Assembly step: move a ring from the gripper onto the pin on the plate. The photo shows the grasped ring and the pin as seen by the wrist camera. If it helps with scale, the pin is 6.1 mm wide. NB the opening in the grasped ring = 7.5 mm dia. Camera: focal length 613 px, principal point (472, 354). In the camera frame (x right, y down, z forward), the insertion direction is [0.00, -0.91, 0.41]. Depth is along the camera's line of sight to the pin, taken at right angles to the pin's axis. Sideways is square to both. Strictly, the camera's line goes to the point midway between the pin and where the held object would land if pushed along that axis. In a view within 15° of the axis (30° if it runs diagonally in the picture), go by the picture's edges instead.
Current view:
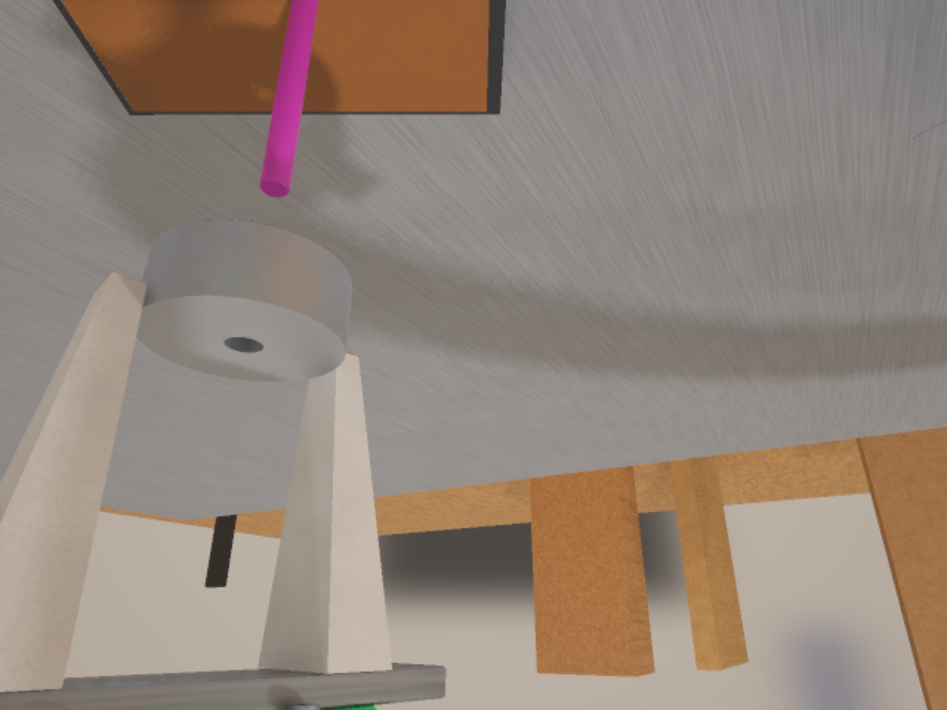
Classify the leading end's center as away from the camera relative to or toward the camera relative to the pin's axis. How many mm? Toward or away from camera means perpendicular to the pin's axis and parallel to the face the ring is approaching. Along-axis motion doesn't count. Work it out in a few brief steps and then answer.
Leading end at (255, 275), pin at (274, 189)
Gap along the axis ≈ 14.9 mm
Pushed straight on, it lands at (265, 217)
Its miss has a component of 29.5 px away from the camera
Scale that way ≈ 2.78 px/mm
Offset = 29.5 / 2.78 = 10.6 mm
Answer: Away, 10.6 mm

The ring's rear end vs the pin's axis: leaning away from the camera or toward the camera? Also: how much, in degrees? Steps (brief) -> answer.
Leading end at (255, 275)
10 mm back along its center line: (248, 318)
If it were straight, that would be at (248, 318)
The difference has a component of 0.0 px toward the camera
At about 2.12 px/mm, that's 0.0 / 2.12 = 0.0 mm
Its rear end leans asin(0.0 / 10) = 0° that way
Answer: 0 degrees

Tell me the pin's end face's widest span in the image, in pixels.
27 px

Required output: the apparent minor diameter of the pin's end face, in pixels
15 px

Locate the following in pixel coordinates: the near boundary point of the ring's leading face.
(263, 222)

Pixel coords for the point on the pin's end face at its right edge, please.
(287, 192)

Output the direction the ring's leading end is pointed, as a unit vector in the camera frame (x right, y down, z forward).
[0.00, -0.91, 0.41]

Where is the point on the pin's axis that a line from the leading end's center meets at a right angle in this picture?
(264, 250)

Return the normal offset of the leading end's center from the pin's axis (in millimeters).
10.7 mm
